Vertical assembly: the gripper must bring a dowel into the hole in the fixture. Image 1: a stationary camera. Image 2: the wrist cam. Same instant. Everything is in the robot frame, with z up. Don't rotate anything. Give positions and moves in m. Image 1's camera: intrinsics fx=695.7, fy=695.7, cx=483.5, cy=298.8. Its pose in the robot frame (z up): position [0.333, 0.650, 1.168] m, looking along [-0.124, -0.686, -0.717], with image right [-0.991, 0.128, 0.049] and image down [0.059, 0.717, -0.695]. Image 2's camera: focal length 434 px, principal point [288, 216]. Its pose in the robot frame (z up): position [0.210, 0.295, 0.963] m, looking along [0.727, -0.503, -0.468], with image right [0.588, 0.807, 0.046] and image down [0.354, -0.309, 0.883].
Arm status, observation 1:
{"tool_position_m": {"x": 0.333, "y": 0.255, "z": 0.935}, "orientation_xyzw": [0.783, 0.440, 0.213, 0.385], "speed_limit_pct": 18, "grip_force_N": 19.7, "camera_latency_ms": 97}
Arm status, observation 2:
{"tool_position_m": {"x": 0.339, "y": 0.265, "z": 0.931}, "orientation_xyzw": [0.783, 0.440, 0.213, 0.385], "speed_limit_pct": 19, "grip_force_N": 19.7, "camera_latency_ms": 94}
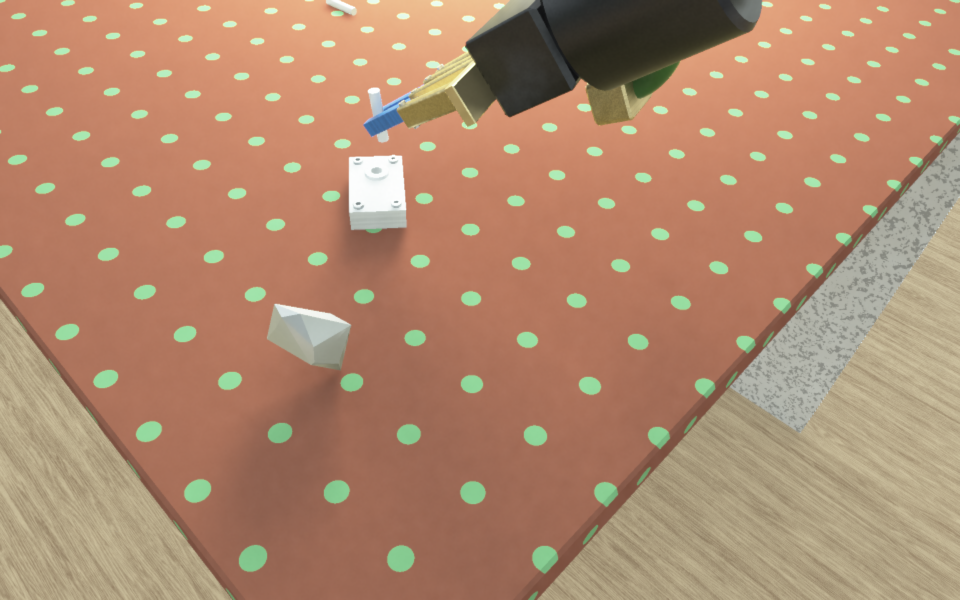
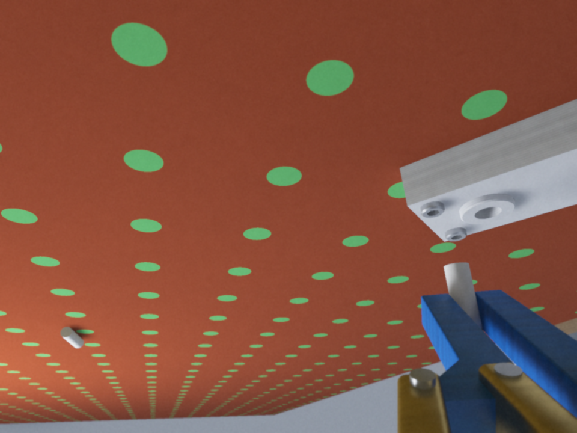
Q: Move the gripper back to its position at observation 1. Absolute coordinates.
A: {"x": 0.333, "y": 0.255, "z": 0.935}
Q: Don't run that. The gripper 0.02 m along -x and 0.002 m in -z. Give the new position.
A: {"x": 0.319, "y": 0.265, "z": 0.929}
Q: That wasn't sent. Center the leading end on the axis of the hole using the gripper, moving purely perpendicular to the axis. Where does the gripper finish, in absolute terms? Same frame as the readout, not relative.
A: {"x": 0.344, "y": 0.276, "z": 0.931}
